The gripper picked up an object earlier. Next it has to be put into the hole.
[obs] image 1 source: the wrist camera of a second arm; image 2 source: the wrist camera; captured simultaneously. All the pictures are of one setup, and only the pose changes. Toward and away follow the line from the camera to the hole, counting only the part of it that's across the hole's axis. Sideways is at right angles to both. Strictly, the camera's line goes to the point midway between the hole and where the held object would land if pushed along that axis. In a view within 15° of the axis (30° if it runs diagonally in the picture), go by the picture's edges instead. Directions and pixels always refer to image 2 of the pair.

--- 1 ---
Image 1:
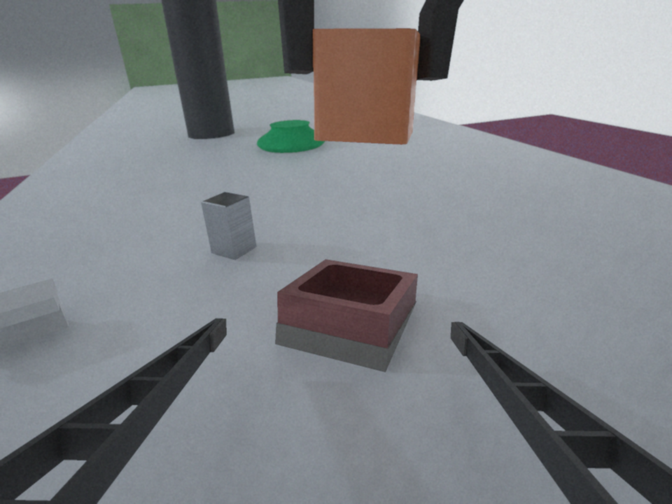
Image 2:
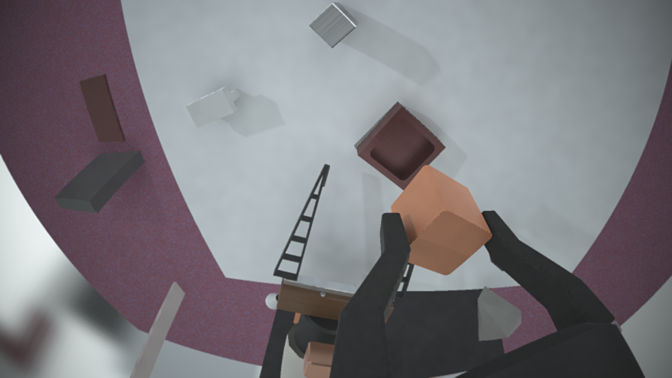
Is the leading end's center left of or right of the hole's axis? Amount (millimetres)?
0.4 mm right
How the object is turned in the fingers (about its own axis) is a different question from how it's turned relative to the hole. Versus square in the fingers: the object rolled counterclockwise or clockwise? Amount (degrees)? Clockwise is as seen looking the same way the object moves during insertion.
28° clockwise
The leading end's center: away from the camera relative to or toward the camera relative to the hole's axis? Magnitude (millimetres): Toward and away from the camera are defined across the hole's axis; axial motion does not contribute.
3.8 mm away
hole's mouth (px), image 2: [403, 151]

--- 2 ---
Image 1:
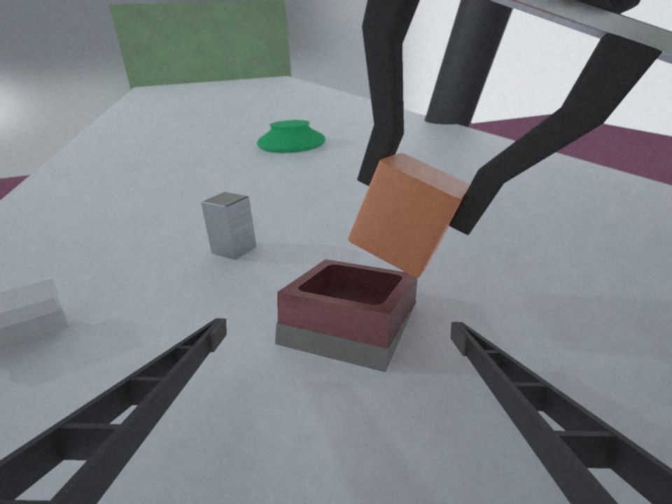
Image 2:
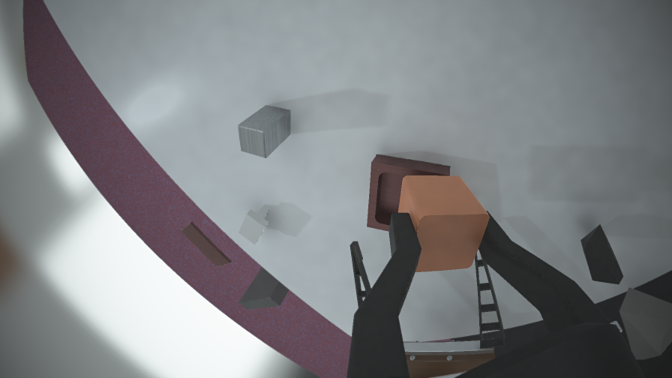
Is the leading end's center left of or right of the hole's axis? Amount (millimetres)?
13.5 mm right
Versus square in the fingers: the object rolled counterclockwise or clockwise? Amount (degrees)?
0°
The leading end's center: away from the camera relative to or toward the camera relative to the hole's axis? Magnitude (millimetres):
12.7 mm toward
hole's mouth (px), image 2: [405, 203]

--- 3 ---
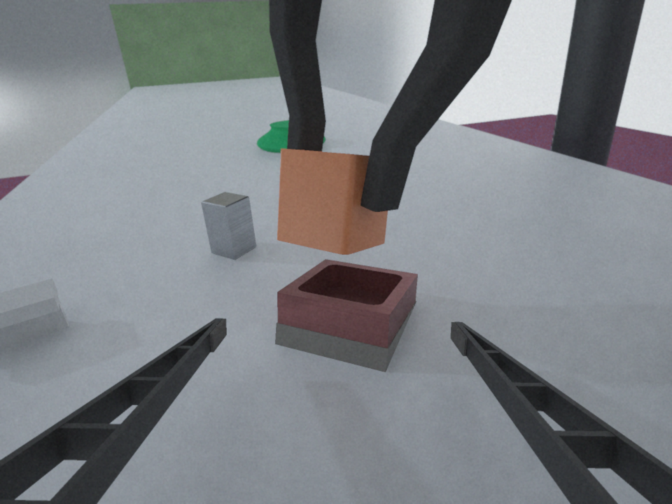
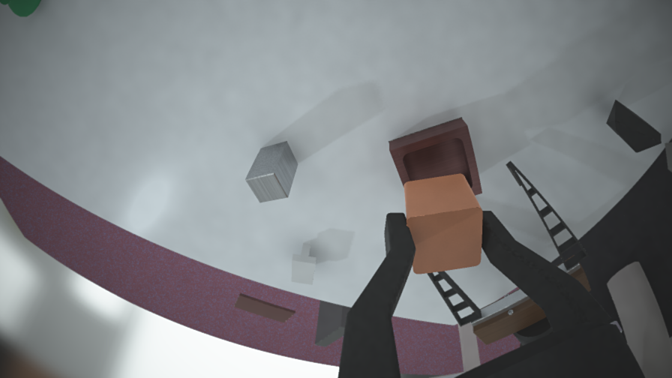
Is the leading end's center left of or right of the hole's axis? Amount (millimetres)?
6.7 mm left
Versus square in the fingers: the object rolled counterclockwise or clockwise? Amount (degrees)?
15° counterclockwise
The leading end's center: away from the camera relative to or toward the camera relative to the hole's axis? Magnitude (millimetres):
7.9 mm away
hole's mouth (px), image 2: [439, 172]
